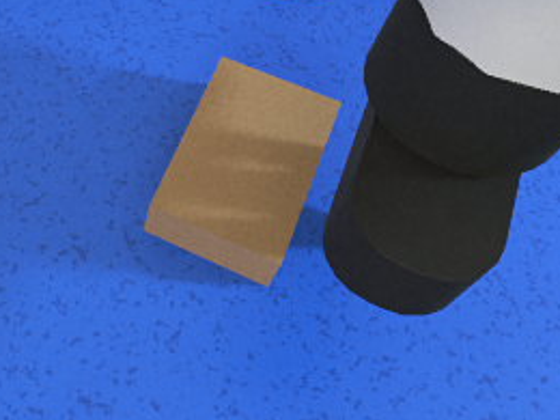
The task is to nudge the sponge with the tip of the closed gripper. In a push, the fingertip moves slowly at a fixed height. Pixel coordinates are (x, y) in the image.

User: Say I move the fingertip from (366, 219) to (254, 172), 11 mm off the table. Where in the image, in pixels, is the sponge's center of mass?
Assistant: (243, 165)

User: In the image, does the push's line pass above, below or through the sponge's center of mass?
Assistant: Through it

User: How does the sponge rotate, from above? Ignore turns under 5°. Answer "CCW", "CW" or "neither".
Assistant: neither
